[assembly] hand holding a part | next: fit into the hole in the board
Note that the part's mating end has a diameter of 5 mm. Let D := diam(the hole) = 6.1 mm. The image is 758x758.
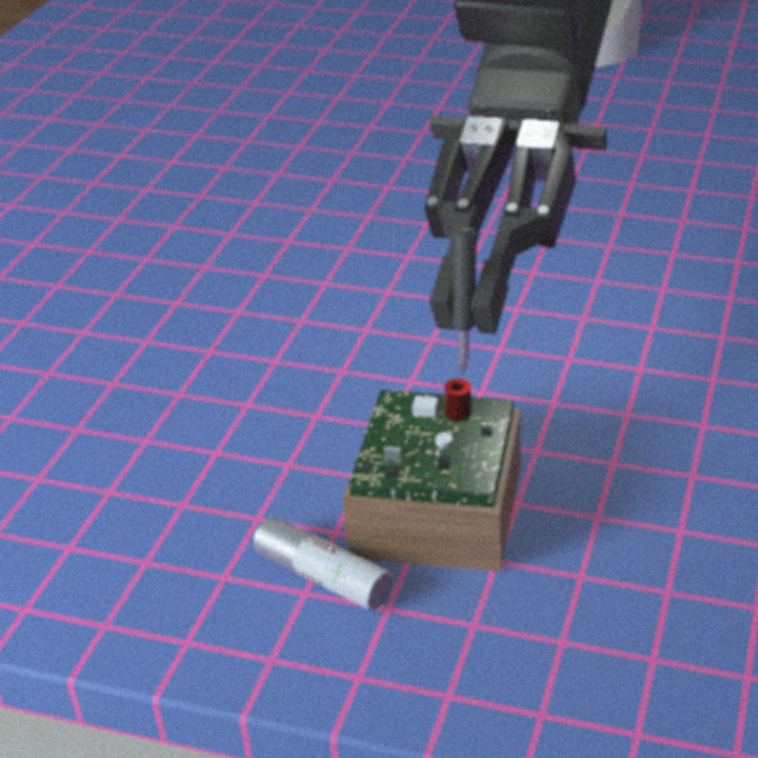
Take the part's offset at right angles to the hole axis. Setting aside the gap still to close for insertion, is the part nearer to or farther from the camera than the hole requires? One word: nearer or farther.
farther
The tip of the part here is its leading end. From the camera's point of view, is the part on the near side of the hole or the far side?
The far side.
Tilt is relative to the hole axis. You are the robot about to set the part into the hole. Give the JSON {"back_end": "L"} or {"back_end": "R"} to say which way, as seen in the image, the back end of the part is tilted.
{"back_end": "R"}
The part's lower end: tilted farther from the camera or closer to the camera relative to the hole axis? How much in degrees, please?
17° closer
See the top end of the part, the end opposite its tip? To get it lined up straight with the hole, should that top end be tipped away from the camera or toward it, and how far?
Toward the camera, 17 degrees.
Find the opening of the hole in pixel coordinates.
x=457, y=386
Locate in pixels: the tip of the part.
x=463, y=374
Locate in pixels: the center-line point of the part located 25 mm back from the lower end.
x=464, y=322
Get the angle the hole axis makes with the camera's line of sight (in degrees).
52
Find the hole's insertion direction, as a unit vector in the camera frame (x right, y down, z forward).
[0.02, 0.82, 0.57]
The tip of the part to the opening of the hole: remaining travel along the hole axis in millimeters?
5 mm
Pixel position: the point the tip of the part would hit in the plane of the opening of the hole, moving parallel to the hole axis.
x=463, y=382
